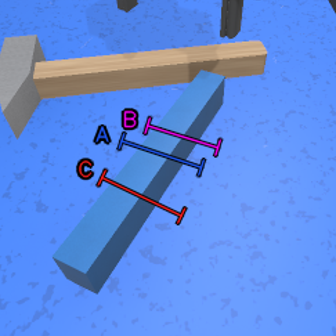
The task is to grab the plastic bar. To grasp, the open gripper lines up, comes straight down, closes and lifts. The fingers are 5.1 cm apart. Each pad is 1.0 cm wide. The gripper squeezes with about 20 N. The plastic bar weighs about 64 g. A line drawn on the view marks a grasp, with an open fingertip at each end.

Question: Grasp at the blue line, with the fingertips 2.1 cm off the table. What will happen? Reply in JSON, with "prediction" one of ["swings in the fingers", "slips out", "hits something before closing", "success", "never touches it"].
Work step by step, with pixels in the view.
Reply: Open fingertips: (121, 141) and (201, 167)
Way in: clear.
The fingers overlap it by 0.3 cm from their tips.
Width at the pads: 1.7 cm
Once gripped, the pads press on it head-on.
Weight: about 64 g
Center of mass: (159, 160), 0.2 cm horizontally from the middle of where it's gripped
The pads can hold that.
Answer: {"prediction": "success"}
